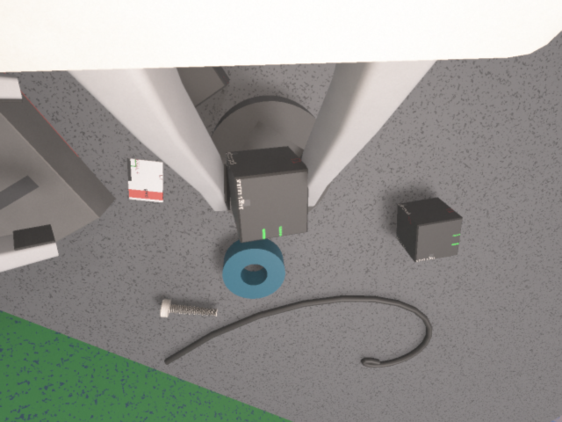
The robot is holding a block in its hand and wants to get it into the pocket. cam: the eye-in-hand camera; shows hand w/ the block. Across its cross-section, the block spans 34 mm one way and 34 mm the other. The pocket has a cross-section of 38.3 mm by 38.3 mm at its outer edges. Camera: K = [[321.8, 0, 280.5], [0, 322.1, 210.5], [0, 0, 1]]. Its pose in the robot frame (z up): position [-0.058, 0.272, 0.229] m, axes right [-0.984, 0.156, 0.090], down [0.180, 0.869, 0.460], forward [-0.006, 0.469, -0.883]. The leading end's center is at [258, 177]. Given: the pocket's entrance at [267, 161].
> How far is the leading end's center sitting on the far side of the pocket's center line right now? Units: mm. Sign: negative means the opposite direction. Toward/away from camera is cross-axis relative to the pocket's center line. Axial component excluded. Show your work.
Leading end at [258, 177], pocket at [267, 161]
Gap along the axis ≈ 34.6 mm
Pushed straight in, it lands at [257, 158]
Its miss has a component of 4.2 px towards the camera
Scale that way ≈ 1.46 px/mm
Offset = 4.2 / 1.46 = 2.9 mm
=> -2.9
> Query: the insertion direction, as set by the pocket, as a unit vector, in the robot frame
[0.00, 0.00, -1.00]
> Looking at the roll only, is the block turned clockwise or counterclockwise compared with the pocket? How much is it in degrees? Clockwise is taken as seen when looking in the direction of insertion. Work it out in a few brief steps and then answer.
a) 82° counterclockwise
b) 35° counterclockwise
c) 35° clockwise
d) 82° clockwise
Across its leading end, its midline runs from [230, 181] to [286, 174]
Matched to the pocket, that would run from [233, 164] to [281, 189]
So it's rolled about 35° counterclockwise
=> b
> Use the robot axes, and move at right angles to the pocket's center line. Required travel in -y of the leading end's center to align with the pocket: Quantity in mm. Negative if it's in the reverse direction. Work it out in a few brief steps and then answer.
Move right ≈ 6.7 mm, along [-1.00, 0.07, 0.00]
Move away from the camera ≈ 2.8 mm, along [0.07, 1.00, 0.00]
y: 6.7 × 0.07 + 2.8 × 1.0 = 3.3 mm
=> -3.3
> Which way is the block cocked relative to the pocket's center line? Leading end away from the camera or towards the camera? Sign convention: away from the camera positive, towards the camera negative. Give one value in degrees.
-2
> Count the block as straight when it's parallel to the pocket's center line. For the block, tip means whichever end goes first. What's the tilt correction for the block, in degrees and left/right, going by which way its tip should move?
9° right
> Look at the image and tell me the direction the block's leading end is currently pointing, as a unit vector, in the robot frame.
[0.16, -0.05, -0.99]
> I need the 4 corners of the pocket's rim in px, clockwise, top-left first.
[258, 120], [307, 152], [276, 197], [228, 170]
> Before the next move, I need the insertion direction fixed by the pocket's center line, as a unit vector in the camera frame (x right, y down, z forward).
[-0.09, -0.46, 0.88]
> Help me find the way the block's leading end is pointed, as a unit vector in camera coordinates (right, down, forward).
[-0.25, -0.46, 0.85]
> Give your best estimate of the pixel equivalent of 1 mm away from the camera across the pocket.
1.4
